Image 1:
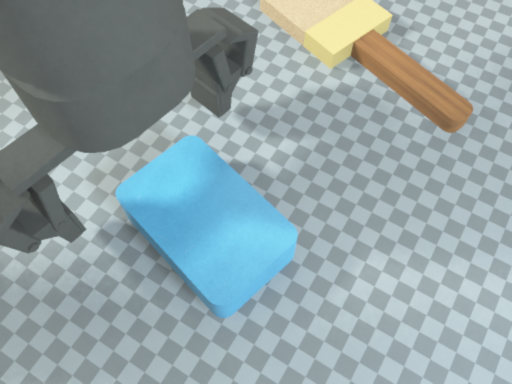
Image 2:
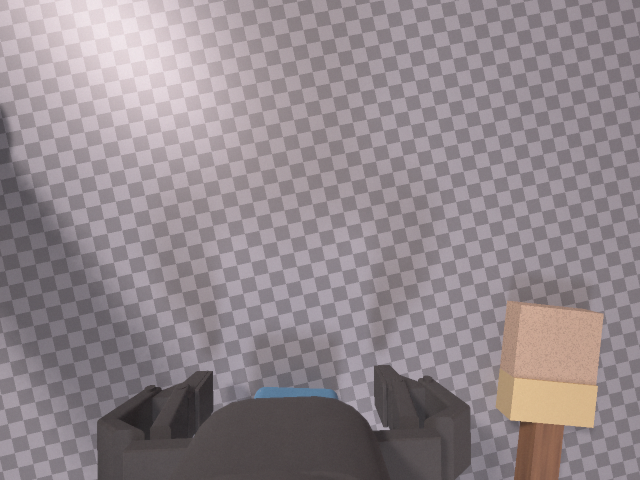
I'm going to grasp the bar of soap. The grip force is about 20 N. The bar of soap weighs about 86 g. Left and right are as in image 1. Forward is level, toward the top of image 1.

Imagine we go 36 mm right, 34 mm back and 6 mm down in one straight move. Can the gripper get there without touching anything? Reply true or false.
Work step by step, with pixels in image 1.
Path of the gripper's tip: (143, 158) to (207, 219)
Height above the table: 17 mm to 11 mm
Nothing is in the way.
Answer: true
